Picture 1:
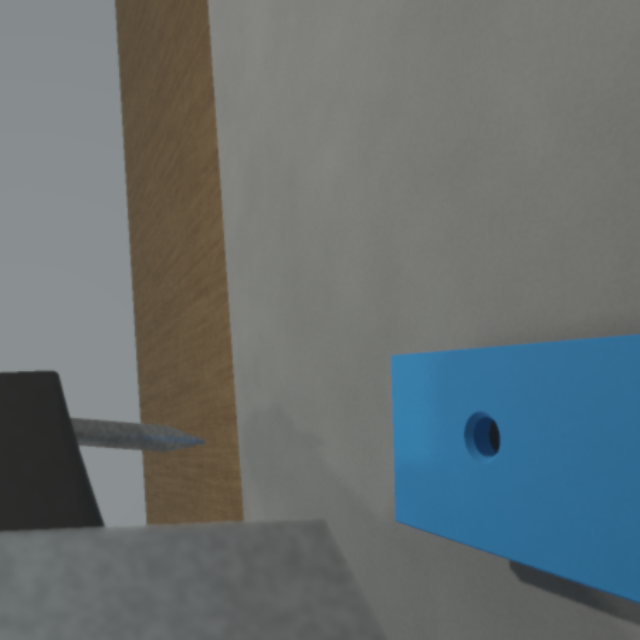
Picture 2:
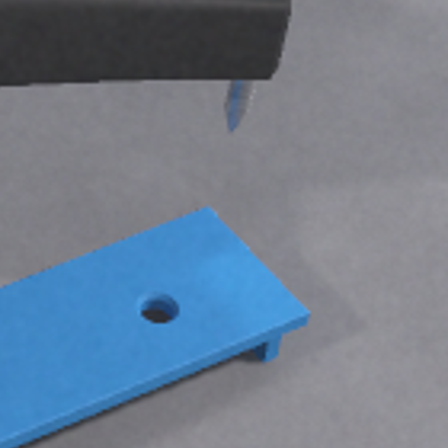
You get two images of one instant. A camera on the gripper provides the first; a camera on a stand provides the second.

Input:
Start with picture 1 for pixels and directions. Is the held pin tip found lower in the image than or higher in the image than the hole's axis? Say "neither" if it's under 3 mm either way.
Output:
neither
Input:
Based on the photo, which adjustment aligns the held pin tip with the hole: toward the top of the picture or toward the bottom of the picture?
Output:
down
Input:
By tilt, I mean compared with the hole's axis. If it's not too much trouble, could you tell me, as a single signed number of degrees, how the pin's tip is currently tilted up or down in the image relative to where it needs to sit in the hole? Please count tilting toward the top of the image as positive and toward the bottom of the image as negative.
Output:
-7°
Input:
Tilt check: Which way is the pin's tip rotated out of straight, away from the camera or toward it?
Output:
The tip is rotated 6° away from the camera.
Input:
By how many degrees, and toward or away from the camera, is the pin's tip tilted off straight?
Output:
6 degrees, away from the camera.
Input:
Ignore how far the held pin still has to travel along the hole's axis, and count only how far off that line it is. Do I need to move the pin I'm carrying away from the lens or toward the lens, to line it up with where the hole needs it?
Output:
I need to move it toward the lens.
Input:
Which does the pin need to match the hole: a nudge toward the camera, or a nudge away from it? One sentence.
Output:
It needs a nudge toward the camera.
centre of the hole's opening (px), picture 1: (481, 437)
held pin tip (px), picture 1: (204, 442)
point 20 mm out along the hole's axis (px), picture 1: (349, 444)
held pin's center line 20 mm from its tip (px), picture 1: (82, 432)
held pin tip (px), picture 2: (230, 131)
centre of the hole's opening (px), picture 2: (157, 307)
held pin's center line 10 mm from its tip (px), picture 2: (239, 94)
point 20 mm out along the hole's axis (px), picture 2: (173, 226)
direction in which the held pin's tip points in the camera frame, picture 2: [-0.07, 0.66, 0.75]
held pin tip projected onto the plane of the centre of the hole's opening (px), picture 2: (197, 294)
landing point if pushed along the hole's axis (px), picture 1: (446, 430)
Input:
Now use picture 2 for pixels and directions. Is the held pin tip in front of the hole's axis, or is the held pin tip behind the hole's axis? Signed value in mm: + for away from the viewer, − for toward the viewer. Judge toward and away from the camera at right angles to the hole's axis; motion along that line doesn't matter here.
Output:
5.3
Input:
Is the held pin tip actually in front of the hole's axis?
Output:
no
